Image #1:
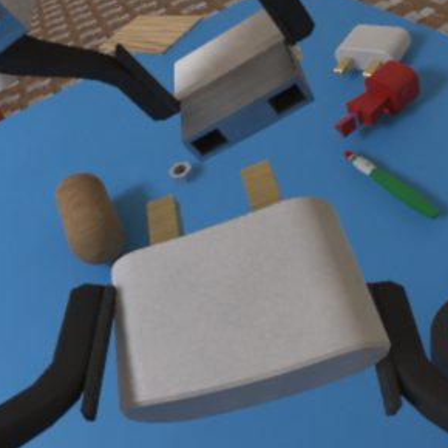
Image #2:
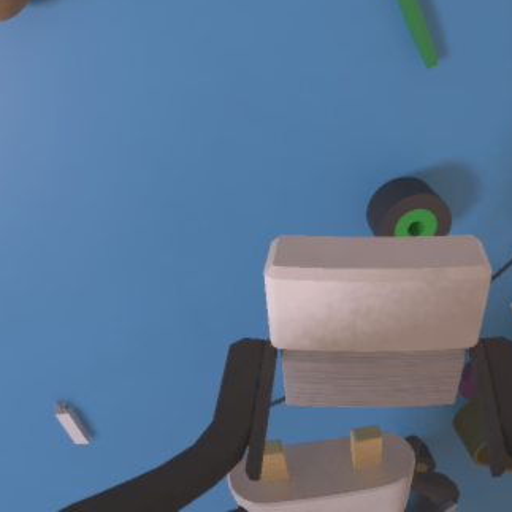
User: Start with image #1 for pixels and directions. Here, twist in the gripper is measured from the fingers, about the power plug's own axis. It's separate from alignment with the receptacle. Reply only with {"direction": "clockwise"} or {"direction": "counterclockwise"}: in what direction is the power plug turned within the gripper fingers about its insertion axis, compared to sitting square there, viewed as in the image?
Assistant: {"direction": "counterclockwise"}
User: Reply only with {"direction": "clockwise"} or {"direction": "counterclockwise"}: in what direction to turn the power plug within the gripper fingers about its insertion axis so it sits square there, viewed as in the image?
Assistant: {"direction": "clockwise"}
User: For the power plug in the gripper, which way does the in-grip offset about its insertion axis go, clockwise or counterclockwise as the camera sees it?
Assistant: counterclockwise
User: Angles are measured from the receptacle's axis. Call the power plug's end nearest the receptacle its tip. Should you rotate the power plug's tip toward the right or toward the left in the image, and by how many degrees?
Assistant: Toward the right, 4°
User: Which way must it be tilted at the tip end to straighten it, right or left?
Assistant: right
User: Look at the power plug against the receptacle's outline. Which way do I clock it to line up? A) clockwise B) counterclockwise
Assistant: B
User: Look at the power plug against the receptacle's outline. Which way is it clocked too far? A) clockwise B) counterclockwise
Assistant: A
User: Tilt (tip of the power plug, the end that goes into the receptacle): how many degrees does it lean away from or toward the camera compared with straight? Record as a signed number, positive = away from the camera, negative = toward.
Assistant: -4°
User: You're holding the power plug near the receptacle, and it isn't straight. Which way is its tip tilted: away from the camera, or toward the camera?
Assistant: toward
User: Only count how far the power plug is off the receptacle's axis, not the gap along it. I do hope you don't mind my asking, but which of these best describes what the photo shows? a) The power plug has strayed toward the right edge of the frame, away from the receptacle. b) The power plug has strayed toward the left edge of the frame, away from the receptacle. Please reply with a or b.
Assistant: b
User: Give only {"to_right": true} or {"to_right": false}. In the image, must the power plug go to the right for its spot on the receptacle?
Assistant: {"to_right": true}
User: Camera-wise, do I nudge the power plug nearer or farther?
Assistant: nearer
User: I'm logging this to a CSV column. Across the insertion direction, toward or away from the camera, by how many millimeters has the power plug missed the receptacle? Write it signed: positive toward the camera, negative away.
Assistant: -3
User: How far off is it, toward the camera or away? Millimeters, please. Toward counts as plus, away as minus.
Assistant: -3 mm
